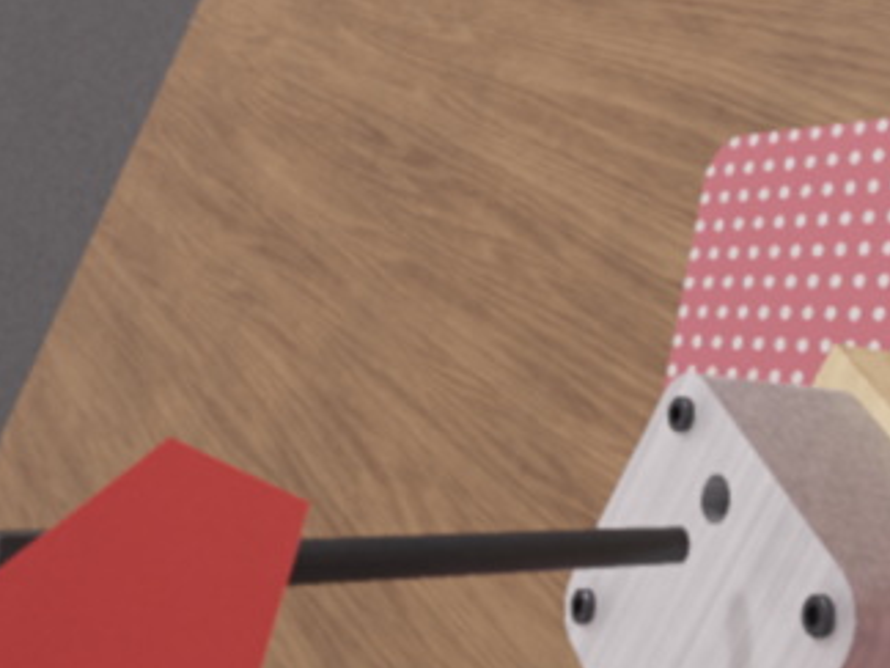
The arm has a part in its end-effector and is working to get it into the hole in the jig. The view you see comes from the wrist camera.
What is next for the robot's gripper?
Tilt the part's rear end 2.5 deg up in the image, pivoting on its leading end. Move the part 0.52 cm up in the image and 0.43 cm away from the camera. Then guide it straight in.
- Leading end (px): [679, 544]
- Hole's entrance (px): [715, 499]
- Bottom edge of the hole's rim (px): [714, 525]
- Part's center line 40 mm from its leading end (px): [346, 559]
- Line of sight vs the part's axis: 54.2 deg
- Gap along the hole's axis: 0.83 cm
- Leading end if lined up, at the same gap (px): [660, 497]
